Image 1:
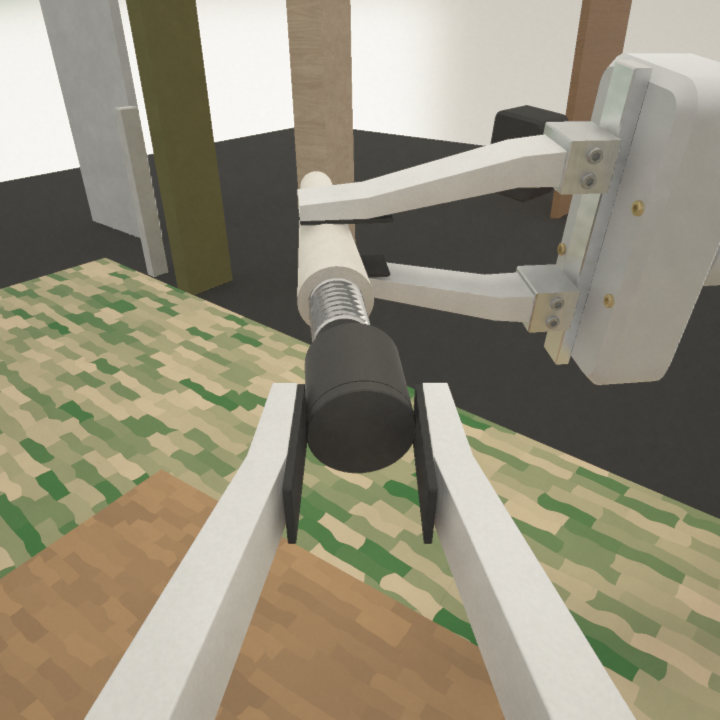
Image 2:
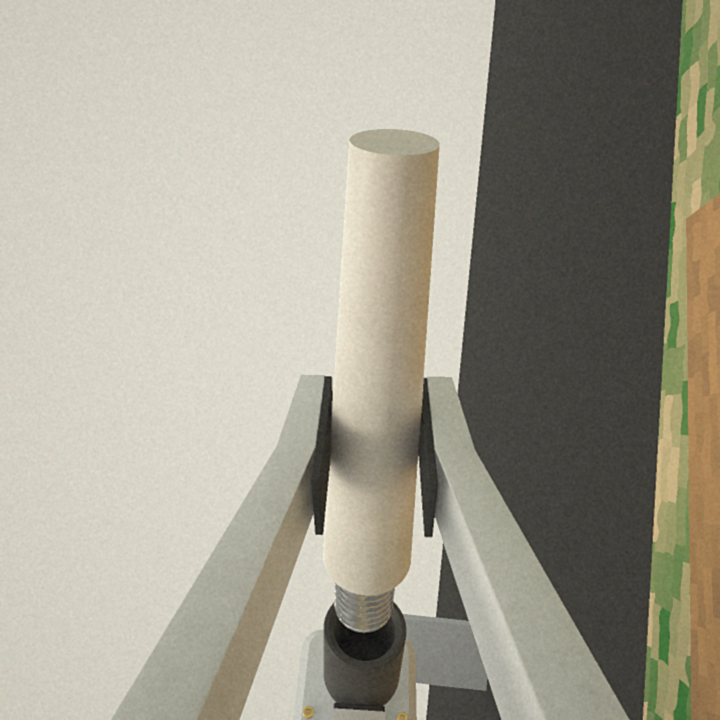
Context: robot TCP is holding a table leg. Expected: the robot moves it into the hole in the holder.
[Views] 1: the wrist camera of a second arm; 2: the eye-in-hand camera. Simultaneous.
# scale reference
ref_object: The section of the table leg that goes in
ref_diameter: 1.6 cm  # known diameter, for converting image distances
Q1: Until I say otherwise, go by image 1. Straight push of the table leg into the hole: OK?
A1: Not yet. Move the table leg 2 mm right and 1 mm away from the camera. Then guide it straight in.
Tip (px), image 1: (343, 343)
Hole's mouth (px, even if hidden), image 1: (352, 362)
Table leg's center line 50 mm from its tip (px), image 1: (328, 259)
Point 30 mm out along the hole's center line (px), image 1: (343, 303)
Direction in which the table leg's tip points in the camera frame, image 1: [0.12, 0.56, -0.82]
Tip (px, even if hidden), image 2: (363, 605)
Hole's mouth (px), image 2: (365, 627)
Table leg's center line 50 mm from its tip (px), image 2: (372, 477)
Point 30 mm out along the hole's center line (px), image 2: (370, 563)
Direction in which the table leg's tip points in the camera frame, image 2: [-0.03, 0.81, 0.59]
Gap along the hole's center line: 8 mm
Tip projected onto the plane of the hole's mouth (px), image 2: (362, 621)
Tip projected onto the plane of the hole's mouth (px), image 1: (345, 360)
